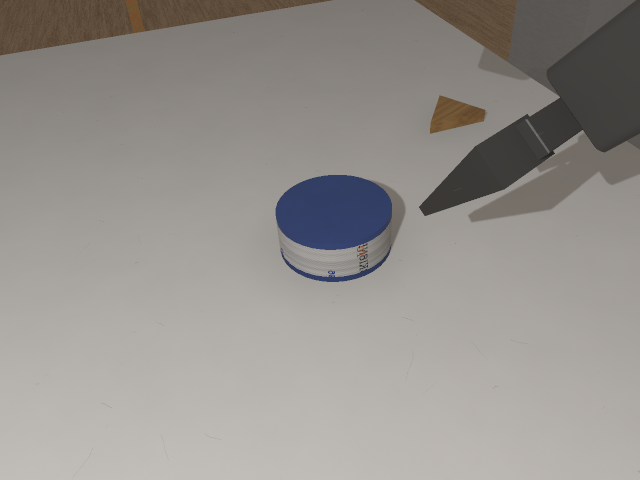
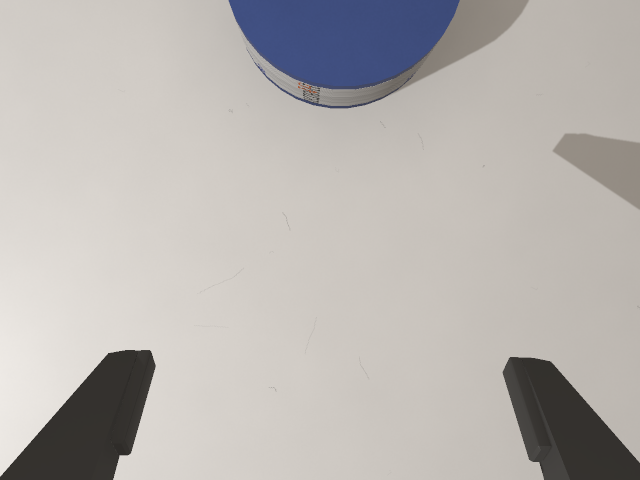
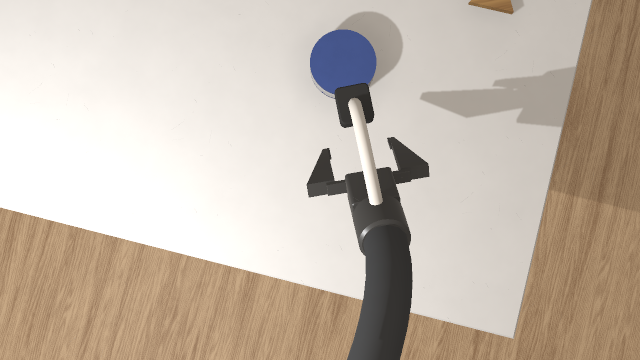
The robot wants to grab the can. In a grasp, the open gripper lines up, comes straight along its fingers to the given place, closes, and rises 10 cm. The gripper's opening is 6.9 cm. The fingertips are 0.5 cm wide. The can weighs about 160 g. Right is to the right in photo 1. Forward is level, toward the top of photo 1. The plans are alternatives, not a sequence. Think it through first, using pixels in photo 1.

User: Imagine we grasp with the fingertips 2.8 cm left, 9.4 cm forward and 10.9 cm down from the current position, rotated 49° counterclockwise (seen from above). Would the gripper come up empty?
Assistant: Open fingertips: (391, 203) and (402, 260)
Their height above the table: 0.8 cm
Way in: clear.
Between the pads: nothing. They close 0.3 cm to the side of it.
Answer: Yes.

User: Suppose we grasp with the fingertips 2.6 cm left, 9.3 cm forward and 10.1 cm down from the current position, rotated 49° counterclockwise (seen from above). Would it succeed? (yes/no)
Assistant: Open fingertips: (394, 196) and (405, 253)
Their height above the table: 1.6 cm
Way in: clear.
Between the pads: nothing. They close 0.5 cm to the side of it.
Answer: no
